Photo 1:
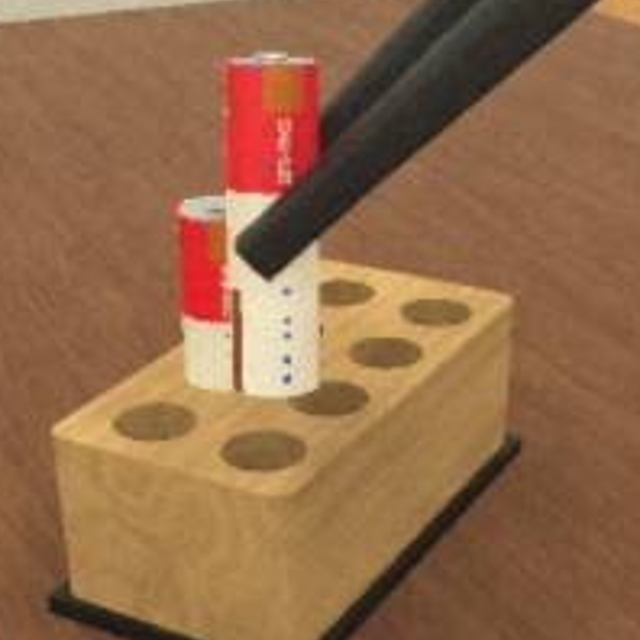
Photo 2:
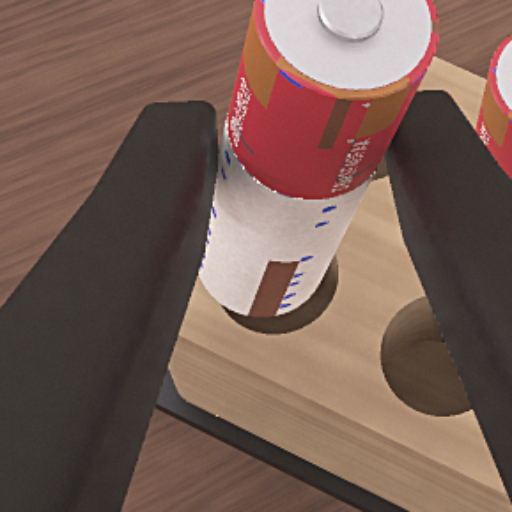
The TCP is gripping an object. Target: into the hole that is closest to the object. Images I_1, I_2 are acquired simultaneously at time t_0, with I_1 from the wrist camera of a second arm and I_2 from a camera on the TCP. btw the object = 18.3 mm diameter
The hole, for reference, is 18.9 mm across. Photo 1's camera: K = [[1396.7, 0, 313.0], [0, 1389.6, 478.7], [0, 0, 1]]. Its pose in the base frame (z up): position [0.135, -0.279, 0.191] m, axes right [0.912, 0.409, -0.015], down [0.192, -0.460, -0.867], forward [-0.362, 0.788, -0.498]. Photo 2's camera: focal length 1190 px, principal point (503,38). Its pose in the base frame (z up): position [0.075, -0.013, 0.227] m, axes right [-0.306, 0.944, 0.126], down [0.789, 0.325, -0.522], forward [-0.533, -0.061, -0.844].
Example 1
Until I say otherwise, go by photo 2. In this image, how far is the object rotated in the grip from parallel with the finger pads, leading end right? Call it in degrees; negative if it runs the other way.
-10

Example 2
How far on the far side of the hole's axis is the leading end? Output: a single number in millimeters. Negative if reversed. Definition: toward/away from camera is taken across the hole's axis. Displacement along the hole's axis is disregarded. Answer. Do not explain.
-3

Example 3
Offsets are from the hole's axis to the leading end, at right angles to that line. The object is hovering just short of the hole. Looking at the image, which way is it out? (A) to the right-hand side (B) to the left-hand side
B

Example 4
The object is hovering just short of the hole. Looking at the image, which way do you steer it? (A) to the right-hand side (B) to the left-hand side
A

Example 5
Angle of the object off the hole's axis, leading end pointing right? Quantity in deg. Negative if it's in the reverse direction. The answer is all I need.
-10

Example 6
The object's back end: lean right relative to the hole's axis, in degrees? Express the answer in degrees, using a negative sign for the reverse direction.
10
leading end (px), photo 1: (275,385)
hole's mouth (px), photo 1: (263,450)
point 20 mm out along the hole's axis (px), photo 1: (260,365)
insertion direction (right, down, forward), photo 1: [0.02, 0.87, 0.50]
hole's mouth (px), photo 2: (277,274)
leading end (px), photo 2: (261,255)
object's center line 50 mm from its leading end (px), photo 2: (322,88)
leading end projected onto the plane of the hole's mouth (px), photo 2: (266,293)
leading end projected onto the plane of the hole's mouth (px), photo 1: (277,453)
